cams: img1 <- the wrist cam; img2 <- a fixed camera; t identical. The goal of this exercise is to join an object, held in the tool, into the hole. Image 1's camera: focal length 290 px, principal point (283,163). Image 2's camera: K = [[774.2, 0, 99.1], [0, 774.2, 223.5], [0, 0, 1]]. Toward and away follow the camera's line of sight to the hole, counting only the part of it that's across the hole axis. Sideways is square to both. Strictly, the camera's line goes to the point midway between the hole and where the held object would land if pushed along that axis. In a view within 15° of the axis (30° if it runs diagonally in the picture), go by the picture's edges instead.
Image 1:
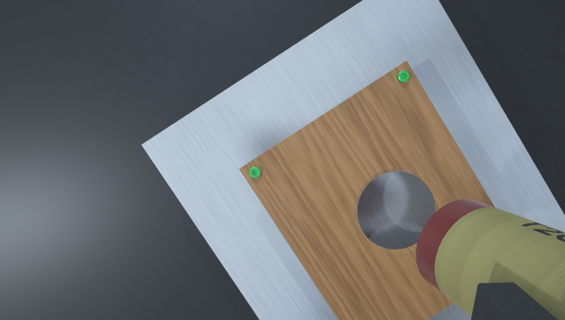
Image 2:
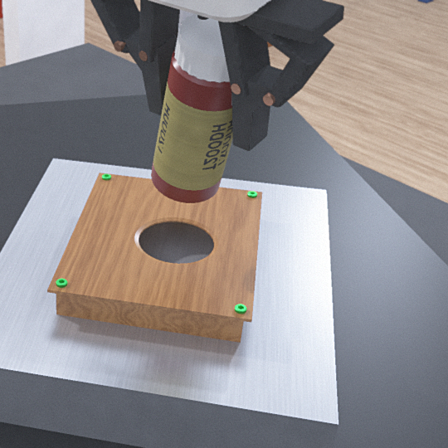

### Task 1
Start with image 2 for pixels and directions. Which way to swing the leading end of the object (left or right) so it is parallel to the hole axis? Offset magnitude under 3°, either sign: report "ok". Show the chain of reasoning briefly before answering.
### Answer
Leading end at (184,181)
50 mm back along its center line: (203,99)
If it were straight, that would be at (193,83)
The difference has a component of 11.3 px right
At about 2.3 px/mm, that's 11.3 / 2.3 = 4.9 mm
Its tail end leans asin(4.9 / 50) = 6° that way, so its leading end points left
So: right
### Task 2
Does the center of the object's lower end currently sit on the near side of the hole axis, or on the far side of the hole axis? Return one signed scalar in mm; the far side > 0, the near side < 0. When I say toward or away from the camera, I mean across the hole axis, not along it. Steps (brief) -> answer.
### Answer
Image 2: leading end at (184,181), hole at (176,239)
Image 1: leading end at (452,242), hole at (397,211)
Let g be the gap along the axis, d the offset away from image 2's camera, and s the offset to the right in image 2
s ≈ 1.7 mm
In image 2 it looks 28.5 mm out along the axis: 0.83 g + 0.56 d = 28.5
In image 1 it looks 20.7 mm out along the axis: 0.43 g - 0.83 d + 0.37 s = 20.7
Solving: g = 37.5 mm, d = -4.7 mm
So: -4.7
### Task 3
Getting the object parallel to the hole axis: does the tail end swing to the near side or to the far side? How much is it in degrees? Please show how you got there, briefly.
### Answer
If it were straight, the object would be seen about 60° from end-on
It's seen about 46° from end-on
Its tail end leans 60 - 46 = 14° to the near side, so its leading end points to the far side
So: far side, 14°
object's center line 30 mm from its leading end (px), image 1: (544,293)
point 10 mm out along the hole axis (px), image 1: (406,216)
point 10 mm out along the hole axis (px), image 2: (177,223)
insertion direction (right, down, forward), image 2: [-0.01, 0.84, 0.55]
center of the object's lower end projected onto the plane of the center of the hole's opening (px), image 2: (179,245)
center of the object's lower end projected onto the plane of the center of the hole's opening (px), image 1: (406,216)
